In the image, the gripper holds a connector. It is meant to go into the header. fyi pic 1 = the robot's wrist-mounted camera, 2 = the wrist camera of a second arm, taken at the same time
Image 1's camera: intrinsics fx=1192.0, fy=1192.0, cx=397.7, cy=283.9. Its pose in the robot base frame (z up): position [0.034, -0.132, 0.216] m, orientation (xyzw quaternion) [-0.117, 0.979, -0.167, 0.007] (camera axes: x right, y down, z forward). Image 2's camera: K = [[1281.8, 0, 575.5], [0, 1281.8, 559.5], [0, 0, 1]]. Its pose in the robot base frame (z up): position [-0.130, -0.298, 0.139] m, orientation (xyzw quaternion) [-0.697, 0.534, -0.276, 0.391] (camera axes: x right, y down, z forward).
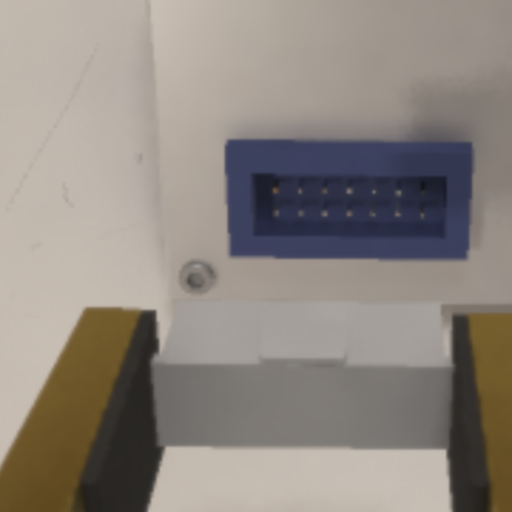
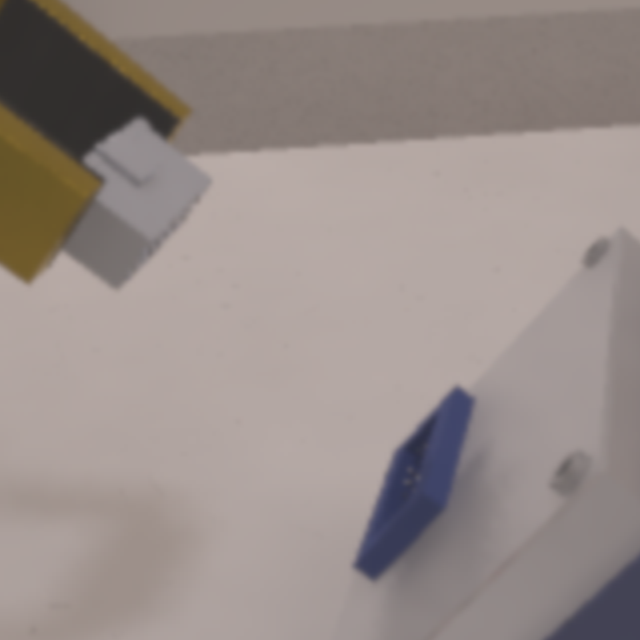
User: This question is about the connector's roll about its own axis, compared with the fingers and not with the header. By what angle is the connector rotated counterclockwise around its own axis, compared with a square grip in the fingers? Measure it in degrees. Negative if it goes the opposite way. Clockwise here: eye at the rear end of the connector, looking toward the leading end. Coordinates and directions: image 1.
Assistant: 0
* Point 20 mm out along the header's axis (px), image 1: [346, 259]
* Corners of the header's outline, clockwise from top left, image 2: [439, 408], [411, 495], [371, 538], [403, 448]
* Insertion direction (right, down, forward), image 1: [-0.01, -0.47, 0.88]
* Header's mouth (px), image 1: [349, 206]
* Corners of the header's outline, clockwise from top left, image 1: [250, 173], [447, 176], [444, 238], [253, 235]
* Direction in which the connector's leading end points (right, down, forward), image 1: [-0.01, -0.47, 0.88]
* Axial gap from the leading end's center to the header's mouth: 55.8 mm
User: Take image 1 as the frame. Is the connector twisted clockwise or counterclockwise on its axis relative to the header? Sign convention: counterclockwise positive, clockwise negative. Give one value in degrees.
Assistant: 0
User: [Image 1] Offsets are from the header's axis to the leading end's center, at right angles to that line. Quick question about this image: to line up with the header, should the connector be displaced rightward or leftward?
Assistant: It should be displaced rightward.
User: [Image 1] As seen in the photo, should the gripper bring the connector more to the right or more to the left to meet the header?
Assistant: It should bring it more to the right.
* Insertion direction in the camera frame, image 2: [0.75, 0.57, 0.32]
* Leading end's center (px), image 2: [168, 233]
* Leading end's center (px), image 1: [310, 338]
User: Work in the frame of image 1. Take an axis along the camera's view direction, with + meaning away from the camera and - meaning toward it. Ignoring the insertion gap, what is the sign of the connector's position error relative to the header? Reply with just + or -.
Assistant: -
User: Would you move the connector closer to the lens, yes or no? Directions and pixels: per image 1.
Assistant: No
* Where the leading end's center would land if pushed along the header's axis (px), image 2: [432, 436]
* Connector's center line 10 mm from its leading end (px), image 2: [116, 193]
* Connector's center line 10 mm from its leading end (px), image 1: [306, 381]
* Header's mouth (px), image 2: [407, 470]
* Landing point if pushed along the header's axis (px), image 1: [327, 169]
